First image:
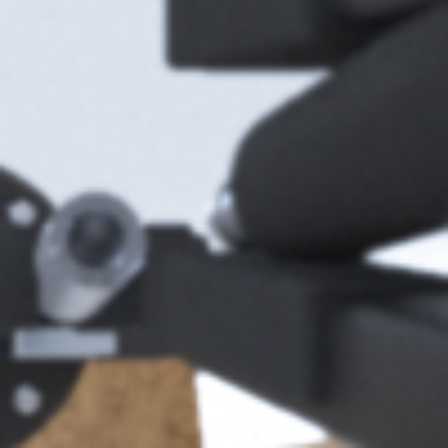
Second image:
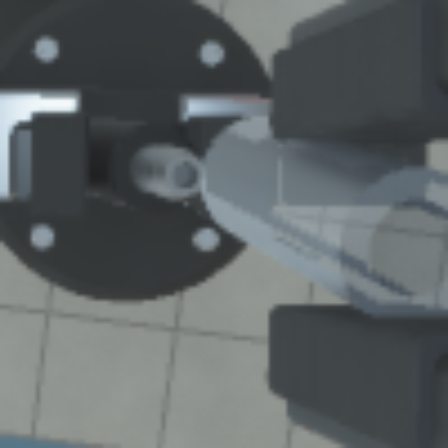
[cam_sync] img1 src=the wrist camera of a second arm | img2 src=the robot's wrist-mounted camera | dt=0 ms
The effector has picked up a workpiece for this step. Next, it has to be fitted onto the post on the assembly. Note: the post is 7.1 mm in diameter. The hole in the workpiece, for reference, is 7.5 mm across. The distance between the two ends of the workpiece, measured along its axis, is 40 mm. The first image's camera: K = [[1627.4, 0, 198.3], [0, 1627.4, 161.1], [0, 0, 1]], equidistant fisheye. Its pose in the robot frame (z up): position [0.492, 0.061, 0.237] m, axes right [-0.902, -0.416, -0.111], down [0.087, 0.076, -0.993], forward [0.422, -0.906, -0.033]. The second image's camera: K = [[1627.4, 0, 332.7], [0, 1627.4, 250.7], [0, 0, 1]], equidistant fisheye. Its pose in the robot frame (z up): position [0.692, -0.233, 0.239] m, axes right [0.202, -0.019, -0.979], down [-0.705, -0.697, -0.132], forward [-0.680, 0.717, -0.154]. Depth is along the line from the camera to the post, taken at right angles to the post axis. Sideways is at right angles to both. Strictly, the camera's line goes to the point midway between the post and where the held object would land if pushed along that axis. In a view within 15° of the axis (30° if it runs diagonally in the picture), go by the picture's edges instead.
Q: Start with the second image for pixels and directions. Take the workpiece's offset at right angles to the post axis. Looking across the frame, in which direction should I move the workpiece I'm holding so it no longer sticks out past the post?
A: To the right.

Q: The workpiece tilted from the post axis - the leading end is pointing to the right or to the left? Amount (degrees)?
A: Left, 2°

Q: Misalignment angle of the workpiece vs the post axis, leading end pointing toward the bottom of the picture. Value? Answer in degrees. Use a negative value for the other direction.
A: -5

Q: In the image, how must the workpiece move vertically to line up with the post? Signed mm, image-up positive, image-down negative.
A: -2.3 mm
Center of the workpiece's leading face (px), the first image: [96, 239]
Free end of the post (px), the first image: [235, 219]
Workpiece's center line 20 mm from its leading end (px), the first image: [80, 261]
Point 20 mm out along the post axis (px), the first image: [182, 243]
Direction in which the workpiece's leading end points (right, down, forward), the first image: [0.17, -0.19, -0.97]
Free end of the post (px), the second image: [185, 175]
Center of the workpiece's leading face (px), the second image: [260, 177]
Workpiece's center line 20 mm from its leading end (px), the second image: [327, 208]
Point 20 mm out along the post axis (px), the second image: [220, 183]
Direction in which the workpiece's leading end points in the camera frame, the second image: [-0.33, -0.17, 0.93]
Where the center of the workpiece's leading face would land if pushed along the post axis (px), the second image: [153, 158]
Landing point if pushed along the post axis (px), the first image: [210, 172]
